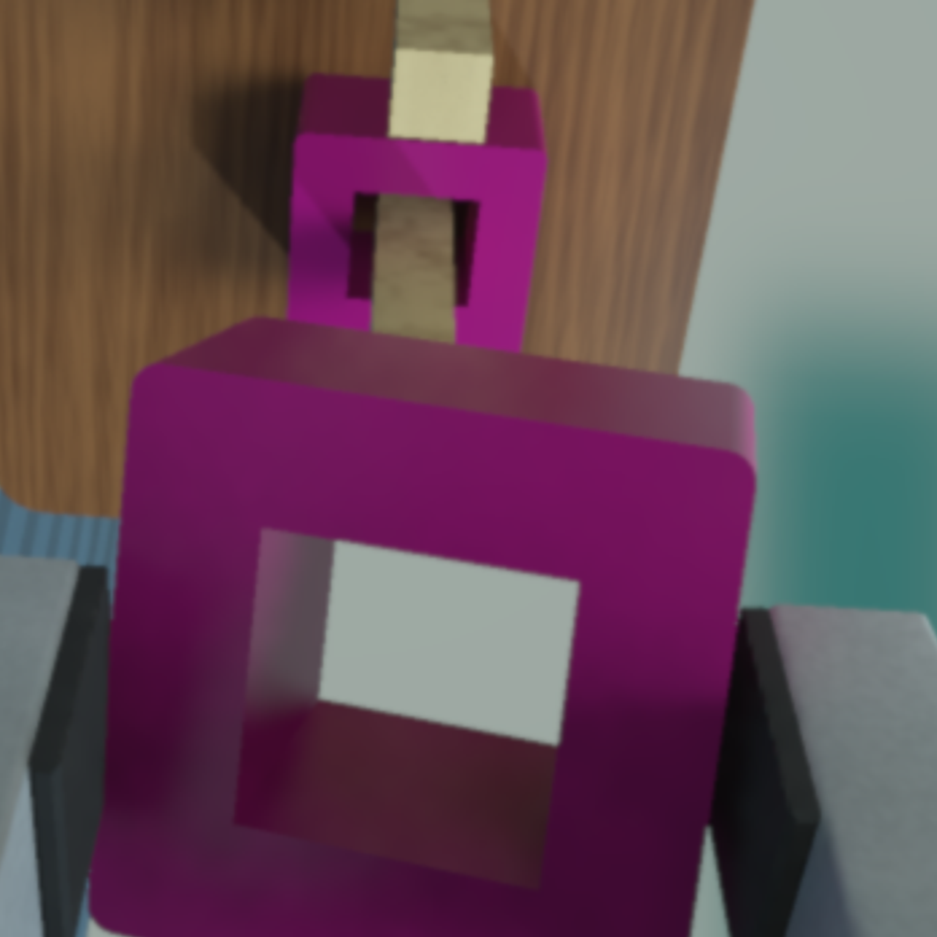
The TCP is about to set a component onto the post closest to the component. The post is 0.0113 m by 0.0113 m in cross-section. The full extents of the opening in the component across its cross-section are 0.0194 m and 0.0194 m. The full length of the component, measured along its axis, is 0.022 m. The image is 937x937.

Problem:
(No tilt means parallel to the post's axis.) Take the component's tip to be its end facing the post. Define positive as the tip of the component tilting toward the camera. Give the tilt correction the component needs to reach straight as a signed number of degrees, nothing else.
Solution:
25.2
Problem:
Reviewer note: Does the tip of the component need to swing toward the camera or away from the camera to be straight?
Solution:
The tip needs to swing 25.2° toward the camera.
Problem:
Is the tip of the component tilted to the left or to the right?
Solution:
The tip is tilted to the right.
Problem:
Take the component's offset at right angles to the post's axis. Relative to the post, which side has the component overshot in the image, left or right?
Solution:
Right
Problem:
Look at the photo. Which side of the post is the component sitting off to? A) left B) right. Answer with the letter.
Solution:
B
